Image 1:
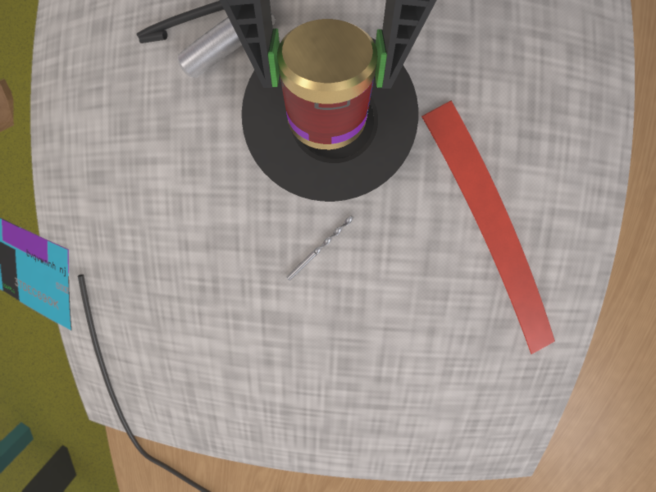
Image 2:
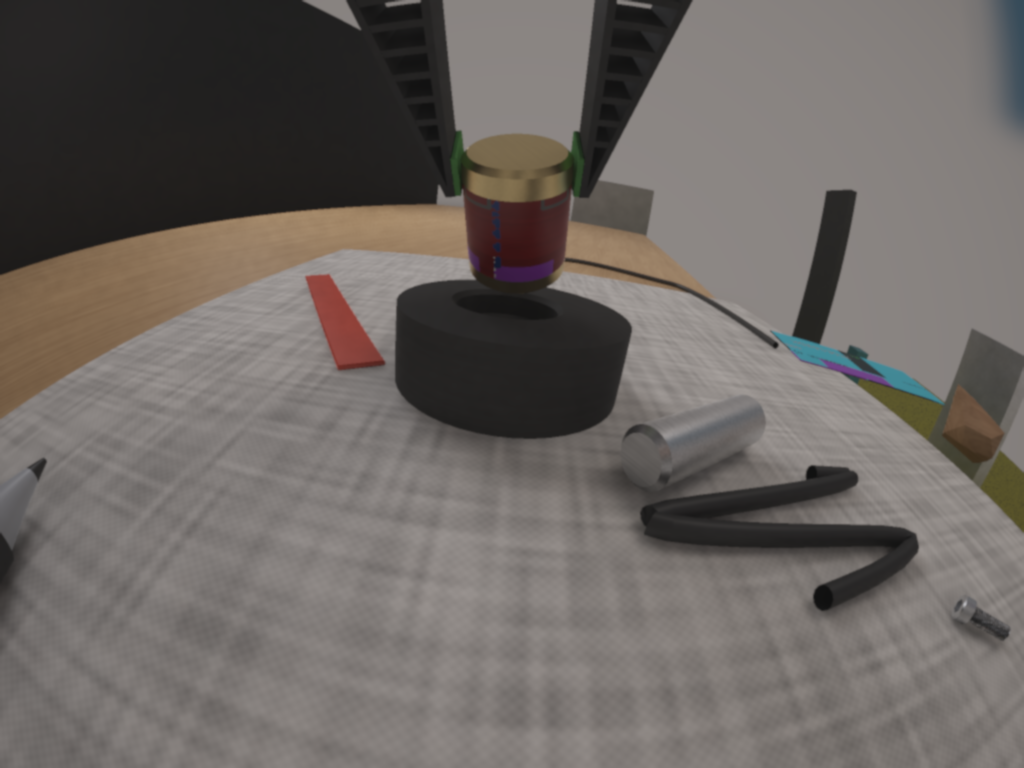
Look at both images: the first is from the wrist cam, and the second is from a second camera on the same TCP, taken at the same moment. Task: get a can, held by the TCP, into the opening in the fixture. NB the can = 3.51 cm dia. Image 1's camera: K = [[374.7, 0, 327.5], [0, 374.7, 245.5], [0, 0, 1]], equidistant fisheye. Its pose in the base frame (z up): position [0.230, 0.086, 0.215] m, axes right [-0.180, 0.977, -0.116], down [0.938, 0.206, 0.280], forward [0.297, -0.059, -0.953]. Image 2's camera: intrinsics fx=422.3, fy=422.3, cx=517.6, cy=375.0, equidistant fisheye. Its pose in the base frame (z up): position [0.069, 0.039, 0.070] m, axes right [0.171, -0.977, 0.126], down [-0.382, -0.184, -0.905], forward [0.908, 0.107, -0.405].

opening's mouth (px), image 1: [333, 119]
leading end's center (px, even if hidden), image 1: [326, 117]
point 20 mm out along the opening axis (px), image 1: [329, 117]
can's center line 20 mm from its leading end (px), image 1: [327, 91]
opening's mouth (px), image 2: [507, 302]
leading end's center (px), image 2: [516, 266]
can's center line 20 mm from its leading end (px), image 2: [517, 221]
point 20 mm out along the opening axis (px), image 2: [514, 251]
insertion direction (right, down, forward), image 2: [-0.13, 0.91, 0.41]
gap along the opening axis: 14 mm
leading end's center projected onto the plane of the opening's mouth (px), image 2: [511, 303]
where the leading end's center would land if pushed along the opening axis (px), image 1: [330, 118]
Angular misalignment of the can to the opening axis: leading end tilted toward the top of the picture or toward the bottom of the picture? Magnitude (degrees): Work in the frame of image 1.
down, 28°
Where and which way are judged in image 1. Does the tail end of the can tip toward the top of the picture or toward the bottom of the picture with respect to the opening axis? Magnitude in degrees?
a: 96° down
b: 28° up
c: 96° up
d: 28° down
b
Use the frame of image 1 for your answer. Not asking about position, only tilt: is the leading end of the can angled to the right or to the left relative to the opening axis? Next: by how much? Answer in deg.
left, 6°
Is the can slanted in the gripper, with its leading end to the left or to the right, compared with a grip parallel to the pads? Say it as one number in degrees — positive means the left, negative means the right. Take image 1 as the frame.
0
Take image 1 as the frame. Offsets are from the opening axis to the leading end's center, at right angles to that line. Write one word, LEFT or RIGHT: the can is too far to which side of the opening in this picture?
LEFT
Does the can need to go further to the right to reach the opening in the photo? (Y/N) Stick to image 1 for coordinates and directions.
Y
